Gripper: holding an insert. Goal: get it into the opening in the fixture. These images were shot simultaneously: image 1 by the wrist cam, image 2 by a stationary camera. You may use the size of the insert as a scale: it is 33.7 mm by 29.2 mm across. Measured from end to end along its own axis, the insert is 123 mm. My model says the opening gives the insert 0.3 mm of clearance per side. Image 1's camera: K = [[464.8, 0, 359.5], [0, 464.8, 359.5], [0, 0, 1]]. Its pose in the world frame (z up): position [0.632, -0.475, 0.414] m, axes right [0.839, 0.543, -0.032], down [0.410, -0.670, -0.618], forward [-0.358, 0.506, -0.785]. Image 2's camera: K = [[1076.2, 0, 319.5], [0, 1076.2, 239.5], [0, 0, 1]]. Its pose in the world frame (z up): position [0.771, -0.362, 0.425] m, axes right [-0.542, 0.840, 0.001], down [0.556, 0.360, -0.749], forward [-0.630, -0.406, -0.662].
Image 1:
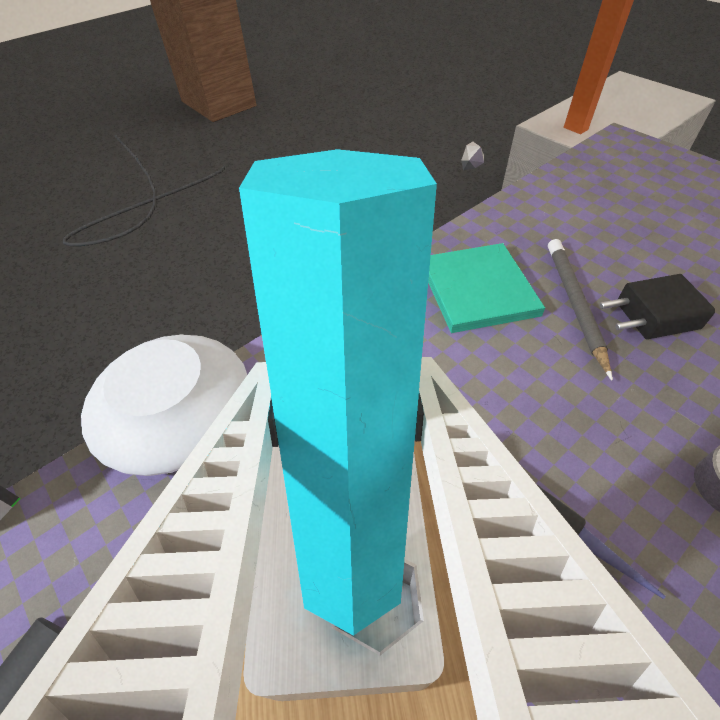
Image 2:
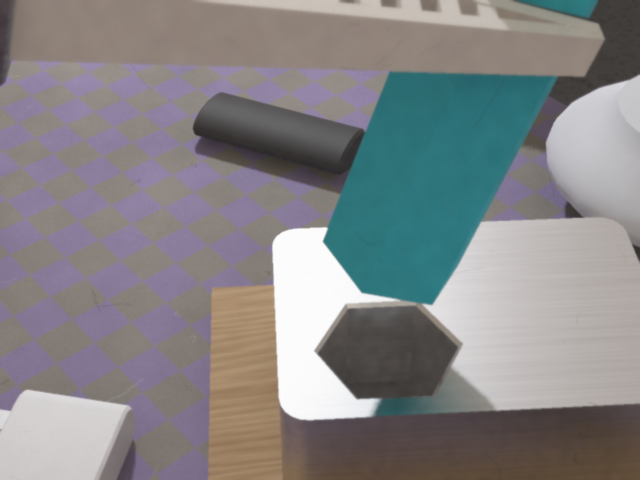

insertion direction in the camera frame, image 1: [0.03, 0.62, 0.79]
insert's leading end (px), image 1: (351,578)
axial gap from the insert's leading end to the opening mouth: 23.8 mm
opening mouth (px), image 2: (388,347)

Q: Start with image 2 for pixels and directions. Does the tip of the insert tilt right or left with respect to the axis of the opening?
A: left

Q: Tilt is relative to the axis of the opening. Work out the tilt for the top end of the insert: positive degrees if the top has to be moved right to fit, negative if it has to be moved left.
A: -16°
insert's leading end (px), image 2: (390,254)

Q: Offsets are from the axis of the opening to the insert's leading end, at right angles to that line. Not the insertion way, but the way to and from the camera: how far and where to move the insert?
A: 7.4 mm closer to the camera
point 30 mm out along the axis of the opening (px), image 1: (374,573)
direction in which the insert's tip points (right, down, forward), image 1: [0.01, 0.81, 0.58]
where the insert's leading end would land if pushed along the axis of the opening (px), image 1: (354,595)
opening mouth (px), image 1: (375,595)
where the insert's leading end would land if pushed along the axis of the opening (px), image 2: (386,325)
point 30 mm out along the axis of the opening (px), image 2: (394,255)
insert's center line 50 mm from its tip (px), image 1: (348,472)

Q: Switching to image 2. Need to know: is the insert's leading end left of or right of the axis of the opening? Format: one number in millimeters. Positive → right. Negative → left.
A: -0.8
